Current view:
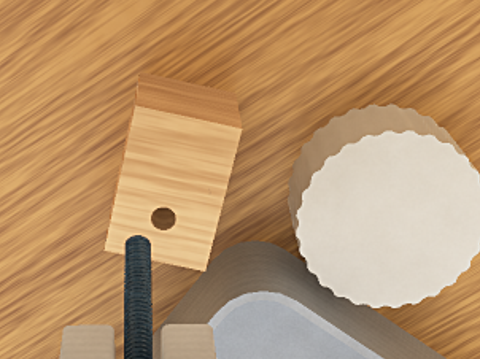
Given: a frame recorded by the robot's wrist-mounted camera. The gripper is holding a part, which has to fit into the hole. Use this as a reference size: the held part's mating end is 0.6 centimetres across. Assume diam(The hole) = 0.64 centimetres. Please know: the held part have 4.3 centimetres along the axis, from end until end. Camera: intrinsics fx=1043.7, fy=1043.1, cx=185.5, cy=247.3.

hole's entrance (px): (163, 218)
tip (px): (137, 243)
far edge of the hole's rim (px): (162, 230)
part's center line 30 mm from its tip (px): (138, 345)
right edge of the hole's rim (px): (176, 219)
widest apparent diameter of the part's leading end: 26 px
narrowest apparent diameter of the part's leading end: 19 px
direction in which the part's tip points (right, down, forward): [-0.04, -0.69, 0.73]
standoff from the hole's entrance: 32 mm
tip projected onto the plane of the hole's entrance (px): (142, 193)
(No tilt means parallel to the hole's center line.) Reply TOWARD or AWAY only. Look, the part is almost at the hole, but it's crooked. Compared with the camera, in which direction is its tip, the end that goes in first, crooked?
TOWARD
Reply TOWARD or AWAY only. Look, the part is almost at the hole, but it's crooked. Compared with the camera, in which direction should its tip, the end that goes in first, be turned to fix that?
AWAY
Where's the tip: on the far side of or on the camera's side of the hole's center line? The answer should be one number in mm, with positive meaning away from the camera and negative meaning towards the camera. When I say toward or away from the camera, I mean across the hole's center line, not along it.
-7
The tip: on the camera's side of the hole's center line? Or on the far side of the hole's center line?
camera's side
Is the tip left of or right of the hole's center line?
left
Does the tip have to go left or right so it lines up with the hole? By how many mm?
right, 6 mm
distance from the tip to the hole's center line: 9 mm
